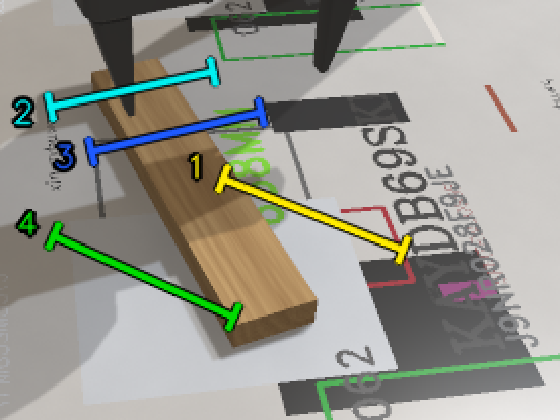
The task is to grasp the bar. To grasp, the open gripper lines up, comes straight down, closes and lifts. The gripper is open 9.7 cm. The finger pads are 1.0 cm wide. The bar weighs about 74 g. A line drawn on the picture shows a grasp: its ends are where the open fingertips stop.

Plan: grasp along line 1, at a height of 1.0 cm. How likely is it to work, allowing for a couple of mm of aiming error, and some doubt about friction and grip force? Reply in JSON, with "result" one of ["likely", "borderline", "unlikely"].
{"result": "unlikely"}
